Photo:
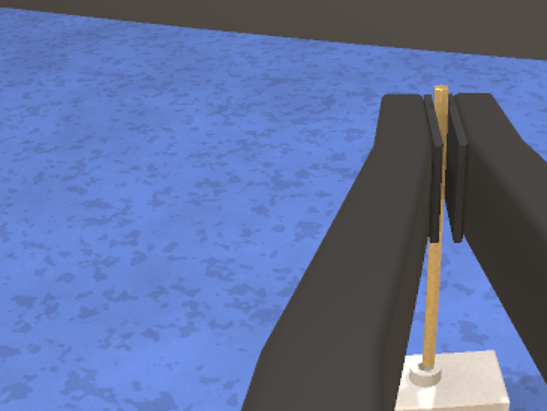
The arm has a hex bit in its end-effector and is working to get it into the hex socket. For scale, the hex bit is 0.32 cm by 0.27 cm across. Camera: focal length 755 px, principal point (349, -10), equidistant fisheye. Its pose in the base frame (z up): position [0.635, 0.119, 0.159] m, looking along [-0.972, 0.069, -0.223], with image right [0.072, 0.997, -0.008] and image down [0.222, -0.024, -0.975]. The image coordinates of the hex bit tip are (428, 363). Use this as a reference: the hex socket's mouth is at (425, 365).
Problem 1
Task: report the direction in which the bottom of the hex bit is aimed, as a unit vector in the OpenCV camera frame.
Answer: [0.01, 0.97, 0.22]

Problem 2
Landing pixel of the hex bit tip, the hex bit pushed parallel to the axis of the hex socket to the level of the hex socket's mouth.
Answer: (427, 371)

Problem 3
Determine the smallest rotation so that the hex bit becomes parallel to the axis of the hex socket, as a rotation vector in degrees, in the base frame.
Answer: [0, 0, 0]

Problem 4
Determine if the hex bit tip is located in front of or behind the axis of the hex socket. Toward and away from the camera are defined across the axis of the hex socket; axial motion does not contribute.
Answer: in front

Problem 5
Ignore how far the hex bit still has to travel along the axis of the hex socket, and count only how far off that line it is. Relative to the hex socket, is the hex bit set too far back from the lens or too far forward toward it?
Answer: Too far forward toward the lens, 2 mm.

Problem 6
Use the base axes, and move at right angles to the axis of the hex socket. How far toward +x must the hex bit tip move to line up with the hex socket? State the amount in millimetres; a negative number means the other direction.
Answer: -2

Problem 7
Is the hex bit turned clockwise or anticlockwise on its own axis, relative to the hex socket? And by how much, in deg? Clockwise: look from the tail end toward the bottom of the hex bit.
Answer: Unclear from this view: probably between 23° clockwise and 20° anticlockwise. A closer look or another angle would help.

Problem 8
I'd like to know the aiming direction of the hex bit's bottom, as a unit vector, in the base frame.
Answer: [0.00, 0.00, -1.00]
